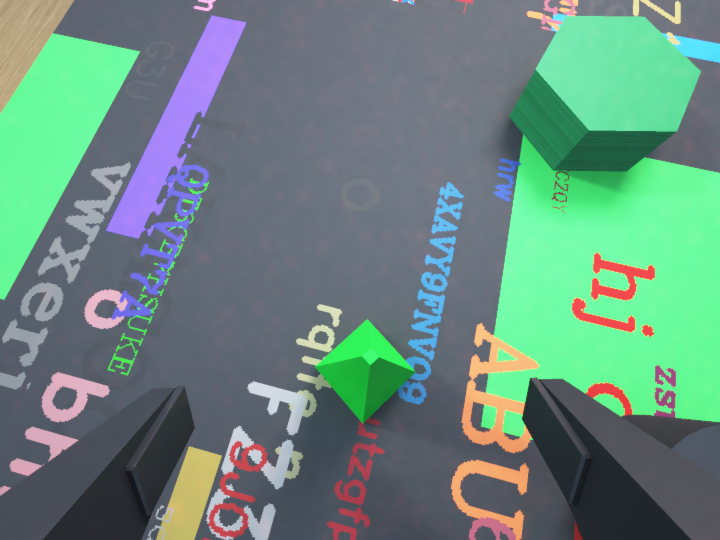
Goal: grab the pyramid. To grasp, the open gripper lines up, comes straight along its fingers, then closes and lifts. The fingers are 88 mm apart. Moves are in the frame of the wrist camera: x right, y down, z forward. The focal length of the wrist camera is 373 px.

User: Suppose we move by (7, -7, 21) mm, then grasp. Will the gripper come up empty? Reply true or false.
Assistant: false
